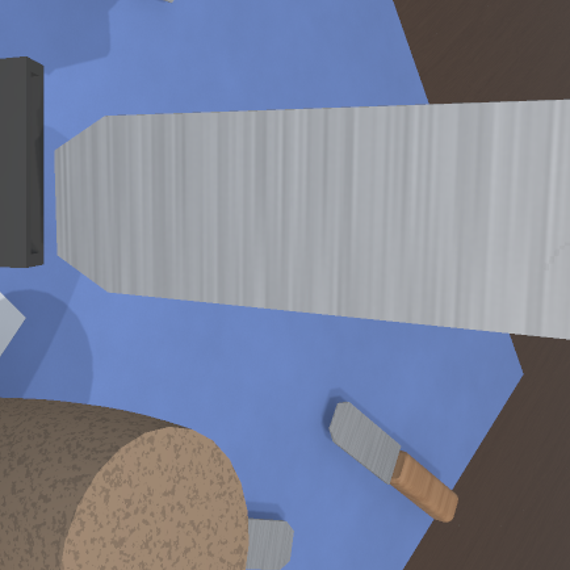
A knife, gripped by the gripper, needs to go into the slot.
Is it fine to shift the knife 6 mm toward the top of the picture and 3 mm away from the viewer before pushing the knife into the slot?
No. Swing the knife's back end 8° away from the viewer, pivoting on its leading end. Roll it 8° clockwise, as seen from its back end. Then make that move, and guide it straight in.
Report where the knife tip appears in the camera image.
(56, 202)
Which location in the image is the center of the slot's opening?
(35, 163)
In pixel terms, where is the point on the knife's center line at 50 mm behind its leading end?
(469, 217)
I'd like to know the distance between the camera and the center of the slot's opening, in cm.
11.8 cm
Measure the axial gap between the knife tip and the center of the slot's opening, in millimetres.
4 mm
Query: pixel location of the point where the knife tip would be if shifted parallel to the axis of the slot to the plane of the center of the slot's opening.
(29, 203)
